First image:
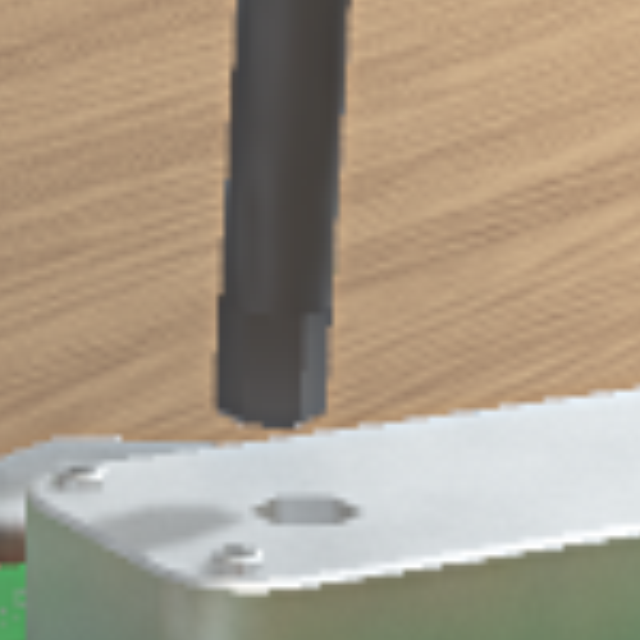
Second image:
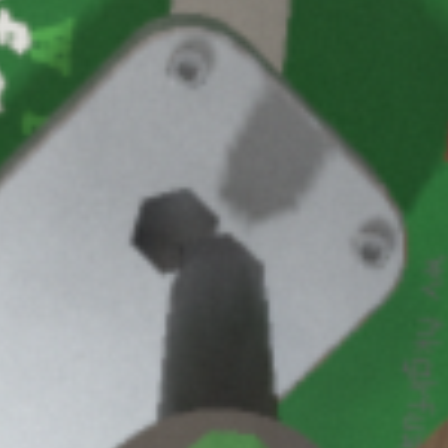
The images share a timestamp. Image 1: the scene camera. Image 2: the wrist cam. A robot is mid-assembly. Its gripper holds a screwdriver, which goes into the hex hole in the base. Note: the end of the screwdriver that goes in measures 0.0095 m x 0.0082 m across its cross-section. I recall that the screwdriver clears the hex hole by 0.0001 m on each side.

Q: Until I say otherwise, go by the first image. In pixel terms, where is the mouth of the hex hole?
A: (306, 511)
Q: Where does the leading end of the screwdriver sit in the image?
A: (269, 416)
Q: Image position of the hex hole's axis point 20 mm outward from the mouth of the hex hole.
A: (312, 280)
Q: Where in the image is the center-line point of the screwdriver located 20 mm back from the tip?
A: (282, 186)
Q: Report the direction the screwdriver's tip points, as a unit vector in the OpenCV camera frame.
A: [-0.09, 0.98, 0.19]
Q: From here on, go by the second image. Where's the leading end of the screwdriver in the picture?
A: (218, 275)
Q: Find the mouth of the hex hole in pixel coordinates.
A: (175, 231)
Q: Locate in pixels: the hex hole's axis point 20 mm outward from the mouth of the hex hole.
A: (176, 278)
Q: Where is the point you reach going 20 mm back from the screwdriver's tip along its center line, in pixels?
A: (217, 331)
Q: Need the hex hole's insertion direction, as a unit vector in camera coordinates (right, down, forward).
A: [-0.06, -0.31, 0.95]
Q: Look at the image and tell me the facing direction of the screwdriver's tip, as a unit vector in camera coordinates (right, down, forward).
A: [-0.03, -0.32, 0.95]
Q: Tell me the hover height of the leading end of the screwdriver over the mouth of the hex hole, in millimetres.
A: 7.1
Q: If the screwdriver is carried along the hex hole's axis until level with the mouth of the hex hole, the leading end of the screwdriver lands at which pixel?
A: (215, 258)
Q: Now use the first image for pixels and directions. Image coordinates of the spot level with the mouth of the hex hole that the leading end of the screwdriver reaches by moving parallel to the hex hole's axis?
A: (267, 497)
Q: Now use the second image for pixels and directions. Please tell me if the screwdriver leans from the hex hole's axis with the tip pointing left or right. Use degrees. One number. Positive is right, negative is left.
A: +2
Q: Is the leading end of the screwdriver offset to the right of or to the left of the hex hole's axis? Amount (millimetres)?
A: 4.2 mm right
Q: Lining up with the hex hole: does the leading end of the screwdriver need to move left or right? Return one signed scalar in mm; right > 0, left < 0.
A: -4.2
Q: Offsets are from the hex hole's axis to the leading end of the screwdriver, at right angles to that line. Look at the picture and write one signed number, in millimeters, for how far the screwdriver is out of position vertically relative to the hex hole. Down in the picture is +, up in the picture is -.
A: +3.0 mm
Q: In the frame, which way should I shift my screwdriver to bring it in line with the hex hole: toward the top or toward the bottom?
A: top
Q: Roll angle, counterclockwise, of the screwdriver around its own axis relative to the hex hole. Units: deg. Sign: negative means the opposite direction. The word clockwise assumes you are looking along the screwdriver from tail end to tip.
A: +2
